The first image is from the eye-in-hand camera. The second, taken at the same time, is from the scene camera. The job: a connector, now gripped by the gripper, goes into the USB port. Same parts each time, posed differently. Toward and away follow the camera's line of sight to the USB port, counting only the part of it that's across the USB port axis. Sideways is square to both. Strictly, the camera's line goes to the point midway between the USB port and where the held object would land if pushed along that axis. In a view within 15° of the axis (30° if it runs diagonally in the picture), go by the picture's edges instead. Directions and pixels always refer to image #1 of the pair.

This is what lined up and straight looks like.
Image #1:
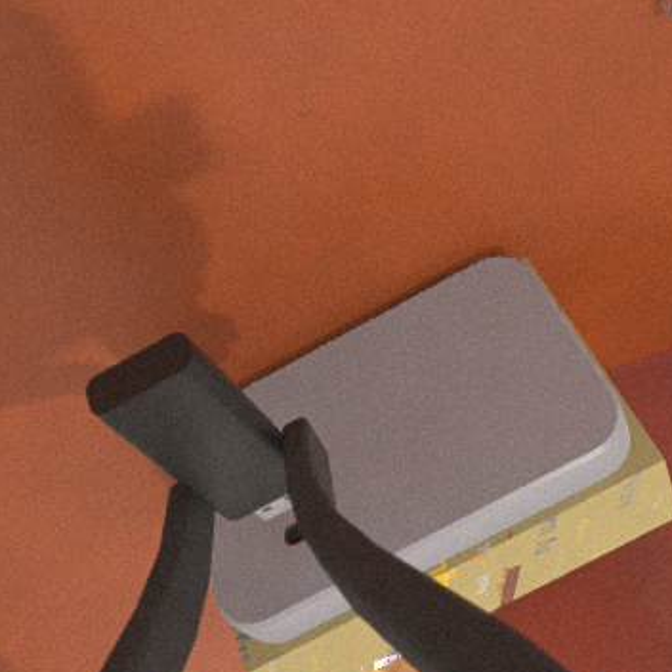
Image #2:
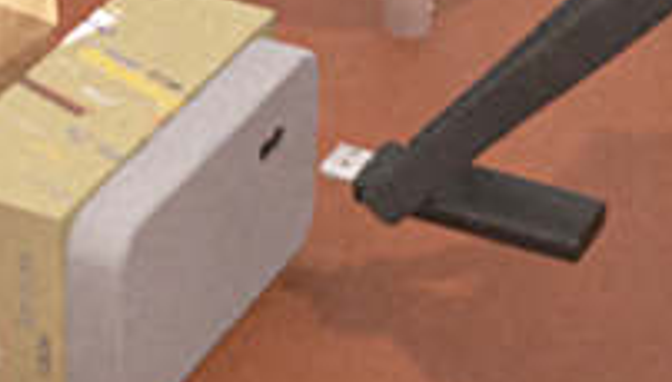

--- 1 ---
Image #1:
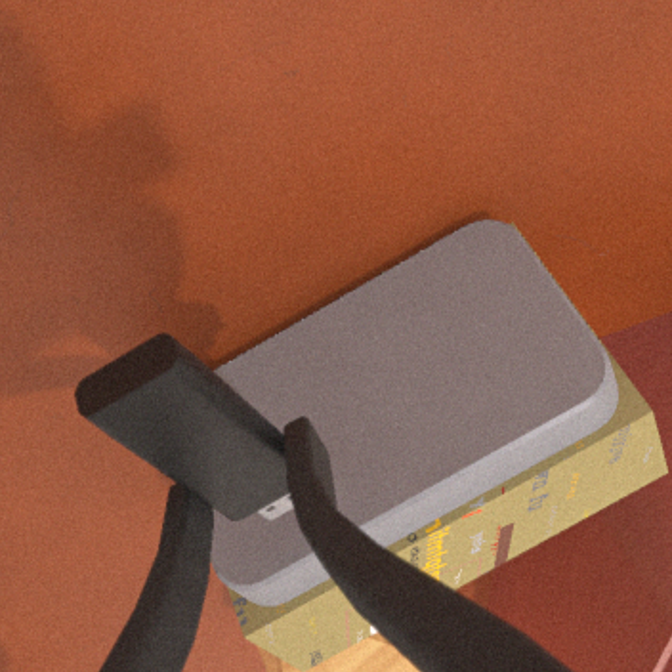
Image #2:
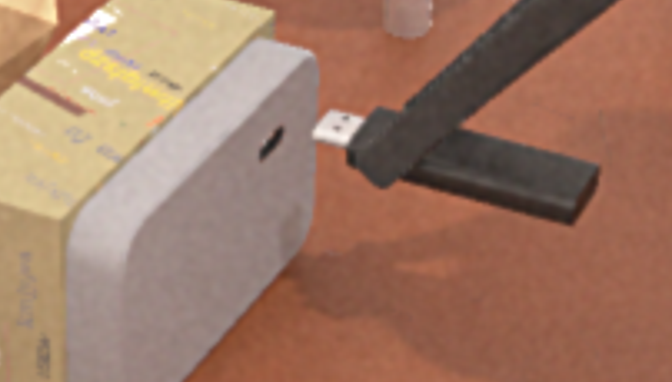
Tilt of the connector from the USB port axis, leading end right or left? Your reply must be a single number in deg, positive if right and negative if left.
3
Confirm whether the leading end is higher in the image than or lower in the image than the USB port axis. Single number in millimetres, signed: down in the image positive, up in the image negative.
5.3
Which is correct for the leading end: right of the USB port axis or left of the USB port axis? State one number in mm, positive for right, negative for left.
0.5
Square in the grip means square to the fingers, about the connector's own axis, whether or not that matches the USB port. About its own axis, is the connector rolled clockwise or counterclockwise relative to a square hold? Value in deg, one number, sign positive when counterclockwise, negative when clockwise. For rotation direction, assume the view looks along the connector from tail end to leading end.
0
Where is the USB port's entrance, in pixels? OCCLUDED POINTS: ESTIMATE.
[304, 488]

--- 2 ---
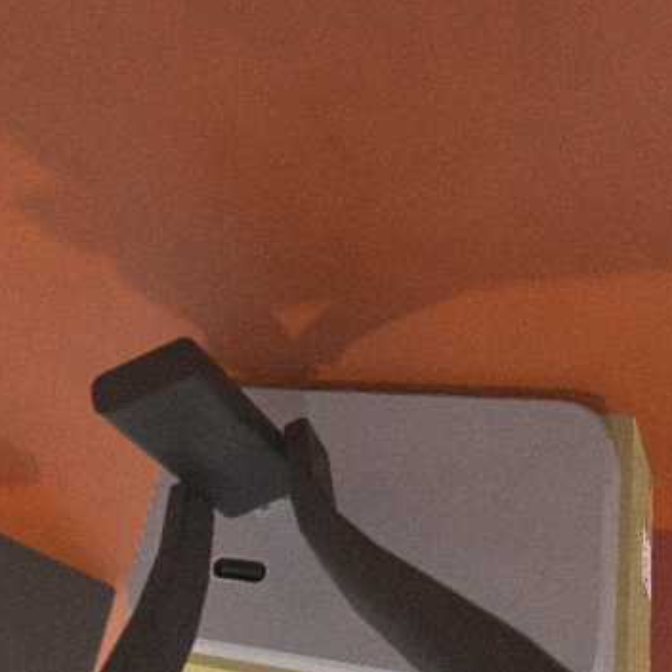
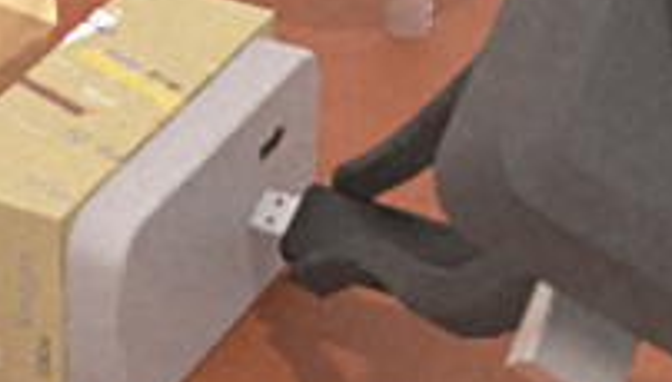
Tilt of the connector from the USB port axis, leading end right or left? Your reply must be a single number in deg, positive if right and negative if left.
-1
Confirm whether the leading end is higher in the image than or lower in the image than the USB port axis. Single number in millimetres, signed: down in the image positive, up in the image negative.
-8.9
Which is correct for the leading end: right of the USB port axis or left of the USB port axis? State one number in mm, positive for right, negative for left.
6.9
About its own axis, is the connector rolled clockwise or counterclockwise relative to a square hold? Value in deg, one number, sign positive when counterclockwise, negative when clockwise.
-4
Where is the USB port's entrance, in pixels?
[239, 569]

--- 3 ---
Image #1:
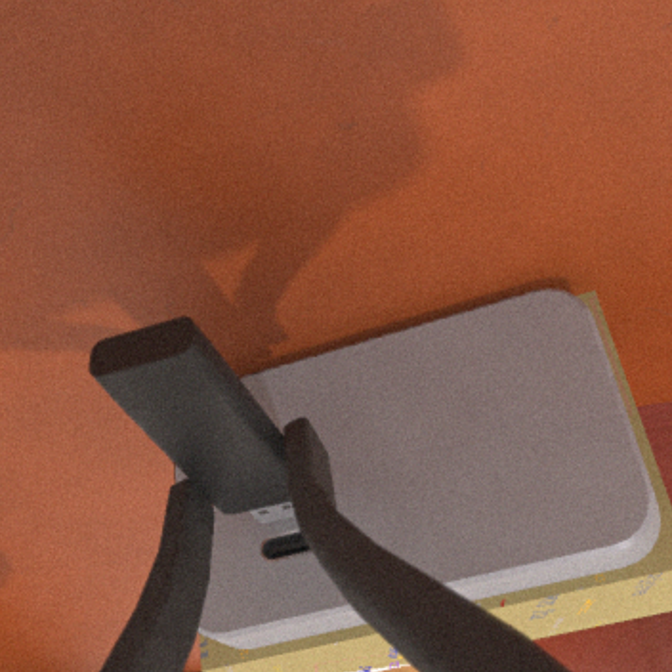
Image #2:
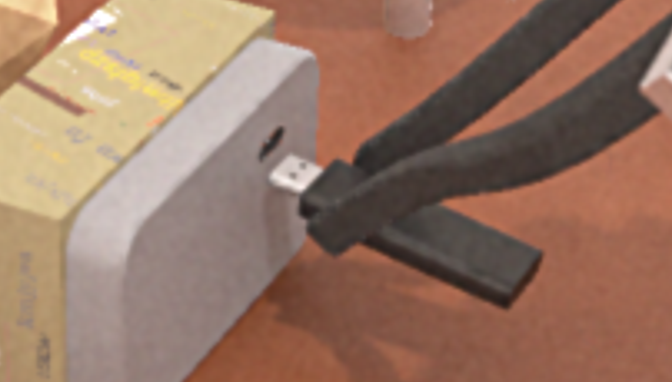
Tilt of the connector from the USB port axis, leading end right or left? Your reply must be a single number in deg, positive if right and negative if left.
0
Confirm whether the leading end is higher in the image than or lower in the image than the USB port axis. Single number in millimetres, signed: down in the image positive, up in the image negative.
-4.4
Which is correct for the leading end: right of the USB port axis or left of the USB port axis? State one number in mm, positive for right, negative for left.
-0.5
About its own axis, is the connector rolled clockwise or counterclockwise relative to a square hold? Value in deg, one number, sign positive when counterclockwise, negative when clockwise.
-15
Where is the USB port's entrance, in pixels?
[290, 544]

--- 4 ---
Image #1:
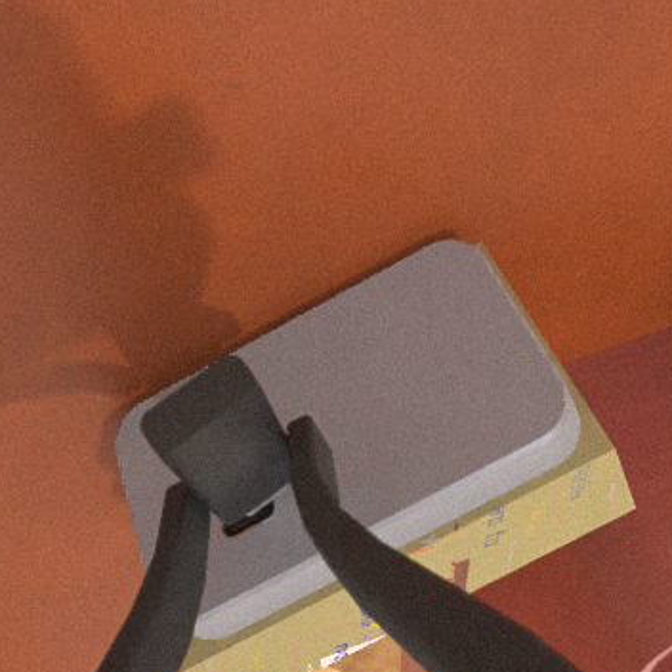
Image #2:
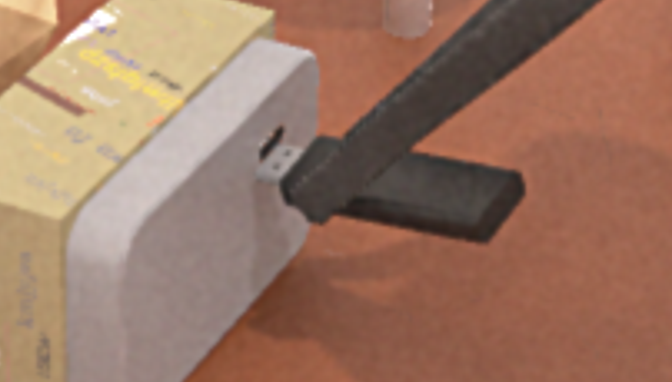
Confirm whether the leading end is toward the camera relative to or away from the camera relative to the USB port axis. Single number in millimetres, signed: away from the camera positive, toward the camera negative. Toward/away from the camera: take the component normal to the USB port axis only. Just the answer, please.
-0.6
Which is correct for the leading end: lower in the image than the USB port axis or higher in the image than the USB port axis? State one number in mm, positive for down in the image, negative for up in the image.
-4.0
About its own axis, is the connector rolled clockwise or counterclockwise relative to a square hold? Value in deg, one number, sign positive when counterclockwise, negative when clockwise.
12
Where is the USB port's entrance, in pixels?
[248, 518]
